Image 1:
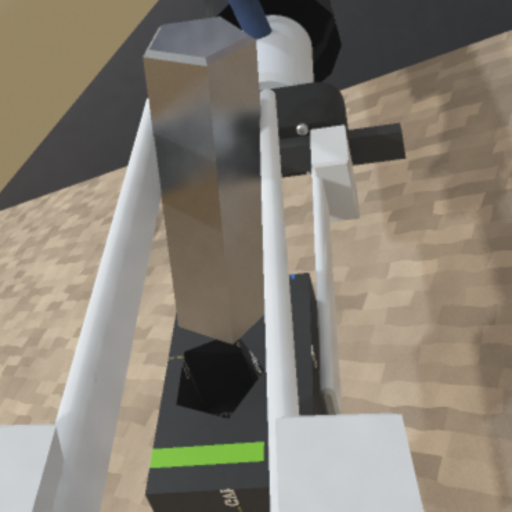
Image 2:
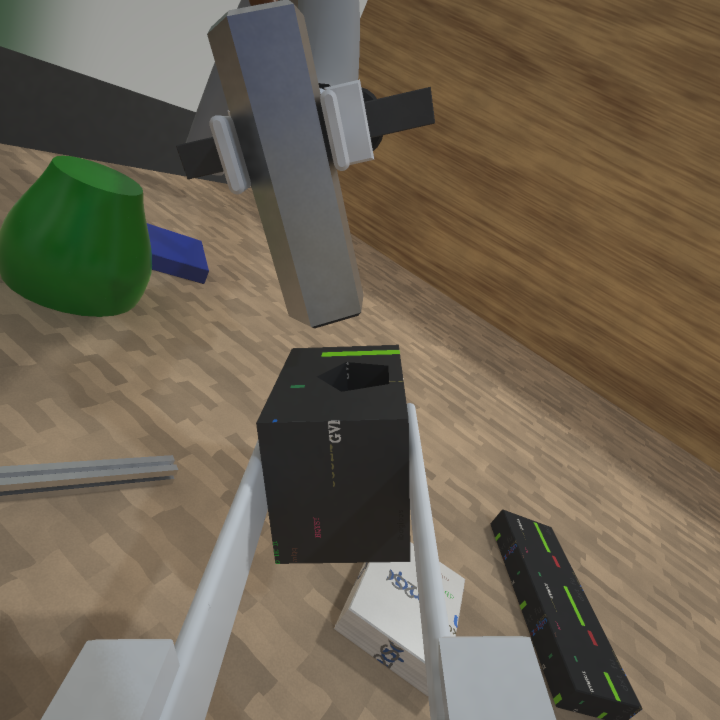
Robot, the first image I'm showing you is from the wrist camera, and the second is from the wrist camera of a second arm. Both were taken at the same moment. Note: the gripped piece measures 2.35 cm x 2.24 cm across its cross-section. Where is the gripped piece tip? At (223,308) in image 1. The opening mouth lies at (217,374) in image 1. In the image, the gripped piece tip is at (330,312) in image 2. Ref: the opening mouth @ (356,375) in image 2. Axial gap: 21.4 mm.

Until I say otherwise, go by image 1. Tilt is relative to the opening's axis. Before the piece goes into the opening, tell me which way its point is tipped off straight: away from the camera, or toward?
Toward
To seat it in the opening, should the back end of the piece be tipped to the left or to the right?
left
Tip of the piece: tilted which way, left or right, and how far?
10° to the left
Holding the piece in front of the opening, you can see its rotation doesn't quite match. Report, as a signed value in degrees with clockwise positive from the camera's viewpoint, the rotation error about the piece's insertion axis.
+2 degrees
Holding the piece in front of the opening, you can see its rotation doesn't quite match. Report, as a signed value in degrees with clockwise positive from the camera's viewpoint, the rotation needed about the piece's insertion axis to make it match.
-2 degrees
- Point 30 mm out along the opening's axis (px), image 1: (188,295)
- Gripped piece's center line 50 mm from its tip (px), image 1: (206,136)
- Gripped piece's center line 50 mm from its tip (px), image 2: (284,129)
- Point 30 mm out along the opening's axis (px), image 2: (351,281)
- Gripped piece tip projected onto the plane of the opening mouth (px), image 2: (334,379)
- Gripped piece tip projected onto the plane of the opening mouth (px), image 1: (242,362)
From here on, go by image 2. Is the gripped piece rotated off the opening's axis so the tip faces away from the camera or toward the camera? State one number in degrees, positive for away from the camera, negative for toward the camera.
5
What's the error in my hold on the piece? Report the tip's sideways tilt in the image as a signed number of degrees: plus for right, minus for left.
9°
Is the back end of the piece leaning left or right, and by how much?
Left, 9°
